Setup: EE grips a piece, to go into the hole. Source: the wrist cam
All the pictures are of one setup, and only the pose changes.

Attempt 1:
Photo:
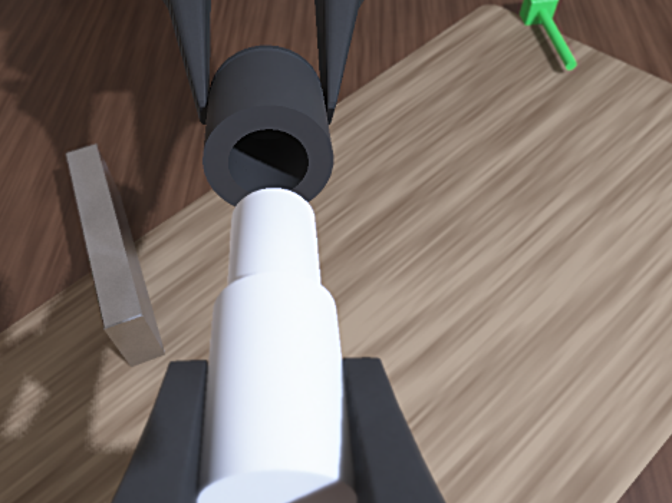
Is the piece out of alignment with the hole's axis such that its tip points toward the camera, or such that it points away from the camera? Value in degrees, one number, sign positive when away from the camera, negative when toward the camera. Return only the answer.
0
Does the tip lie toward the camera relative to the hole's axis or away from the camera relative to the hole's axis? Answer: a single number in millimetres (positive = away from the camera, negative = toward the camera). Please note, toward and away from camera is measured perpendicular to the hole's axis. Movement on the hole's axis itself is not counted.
-3
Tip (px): (272, 219)
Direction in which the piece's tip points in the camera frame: [-0.02, -0.72, 0.69]

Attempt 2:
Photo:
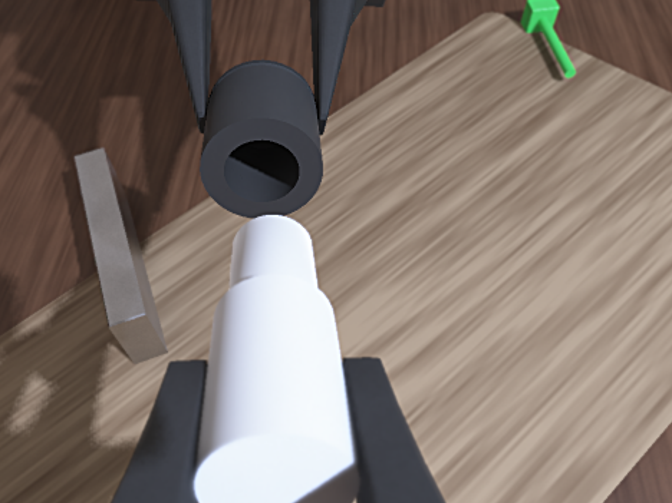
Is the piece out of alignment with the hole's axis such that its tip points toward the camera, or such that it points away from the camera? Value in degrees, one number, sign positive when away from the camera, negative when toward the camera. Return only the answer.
+11
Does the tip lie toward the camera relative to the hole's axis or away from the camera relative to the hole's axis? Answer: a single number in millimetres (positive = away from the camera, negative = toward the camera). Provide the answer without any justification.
-3
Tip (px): (272, 247)
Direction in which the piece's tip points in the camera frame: [-0.02, -0.57, 0.82]
